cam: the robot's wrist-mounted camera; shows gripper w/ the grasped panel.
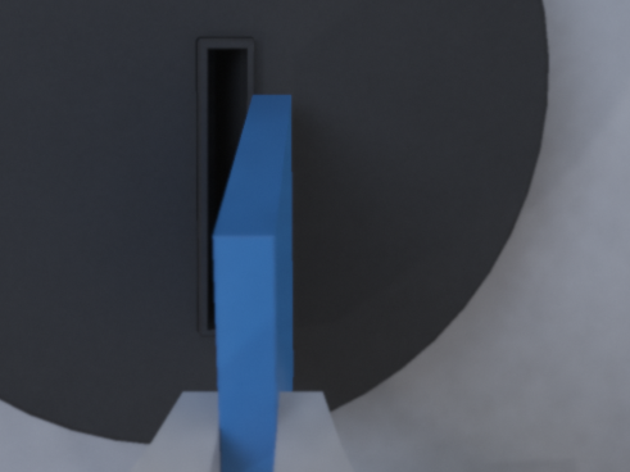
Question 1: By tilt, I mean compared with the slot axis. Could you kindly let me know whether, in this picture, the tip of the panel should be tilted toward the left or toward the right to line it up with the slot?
The tip should be tilted toward the left.
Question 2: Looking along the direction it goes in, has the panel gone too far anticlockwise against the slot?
Yes
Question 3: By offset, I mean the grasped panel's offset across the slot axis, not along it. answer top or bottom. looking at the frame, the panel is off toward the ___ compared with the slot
bottom
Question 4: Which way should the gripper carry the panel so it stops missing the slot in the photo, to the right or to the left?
It should carry it to the left.
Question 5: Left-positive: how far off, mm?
-6 mm
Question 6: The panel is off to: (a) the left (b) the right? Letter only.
b
